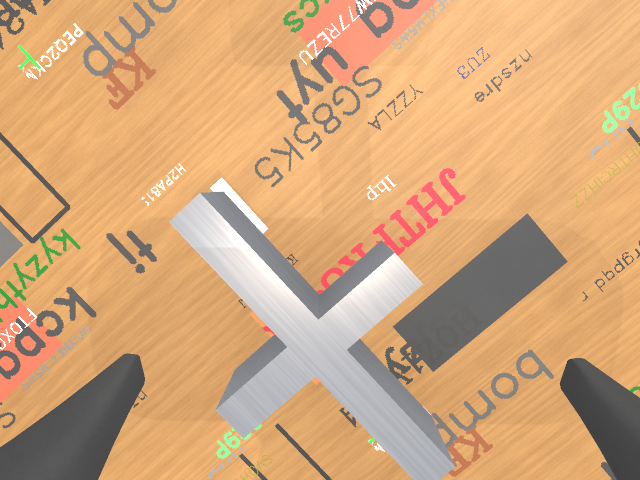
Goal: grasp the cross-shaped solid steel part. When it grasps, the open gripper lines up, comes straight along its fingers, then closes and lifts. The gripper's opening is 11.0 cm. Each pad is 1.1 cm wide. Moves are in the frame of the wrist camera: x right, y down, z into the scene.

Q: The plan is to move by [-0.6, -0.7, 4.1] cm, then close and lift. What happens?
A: It's held firmly, and lifts cleanly.
